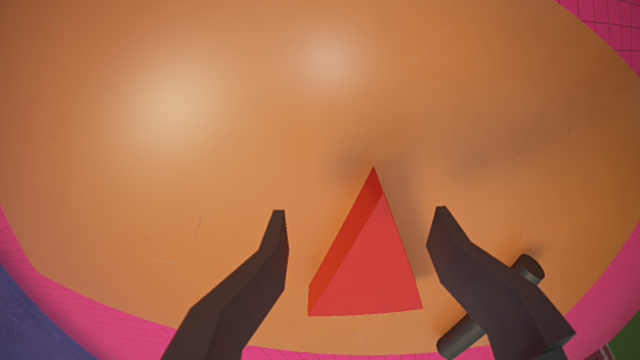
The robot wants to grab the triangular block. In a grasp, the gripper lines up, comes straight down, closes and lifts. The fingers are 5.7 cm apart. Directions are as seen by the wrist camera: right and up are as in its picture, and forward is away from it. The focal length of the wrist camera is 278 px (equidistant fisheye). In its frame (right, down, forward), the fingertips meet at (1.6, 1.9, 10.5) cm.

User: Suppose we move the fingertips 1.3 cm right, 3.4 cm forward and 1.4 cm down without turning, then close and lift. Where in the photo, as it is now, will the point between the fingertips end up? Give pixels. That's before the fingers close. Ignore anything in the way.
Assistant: (376, 243)

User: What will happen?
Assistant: It's held firmly, and lifts cleanly.
